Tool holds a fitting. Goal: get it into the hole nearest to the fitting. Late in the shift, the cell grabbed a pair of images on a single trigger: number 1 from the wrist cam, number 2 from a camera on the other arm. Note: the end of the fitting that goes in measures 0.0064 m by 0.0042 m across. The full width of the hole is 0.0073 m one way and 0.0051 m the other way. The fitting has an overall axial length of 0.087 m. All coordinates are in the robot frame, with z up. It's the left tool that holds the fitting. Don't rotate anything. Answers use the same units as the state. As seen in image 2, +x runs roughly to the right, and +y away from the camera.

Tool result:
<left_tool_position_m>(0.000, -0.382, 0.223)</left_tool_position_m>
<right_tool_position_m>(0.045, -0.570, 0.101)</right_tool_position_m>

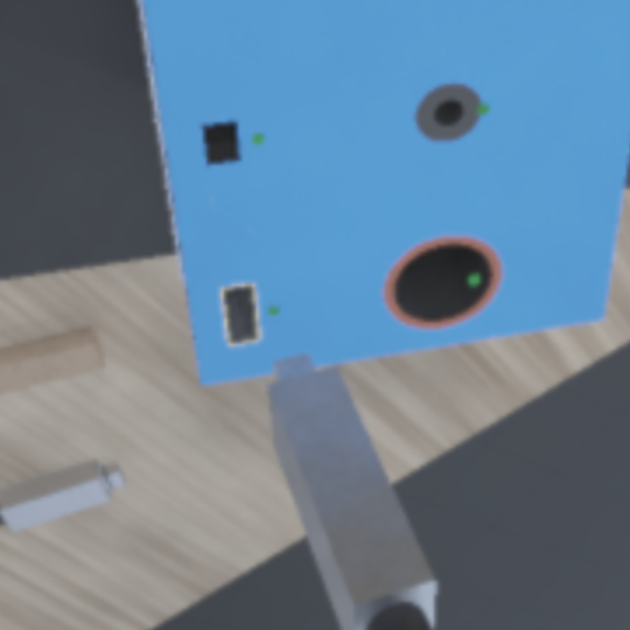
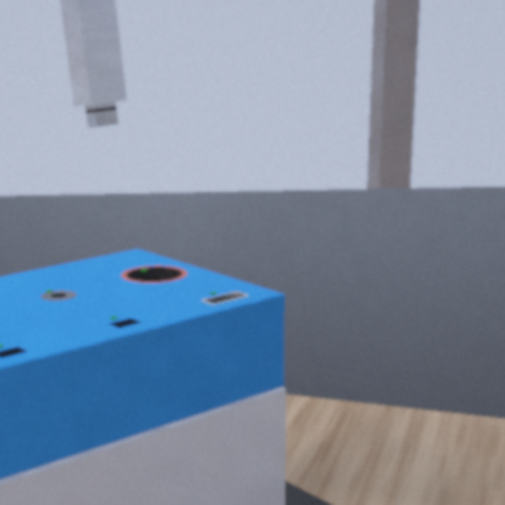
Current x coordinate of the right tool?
0.045 m
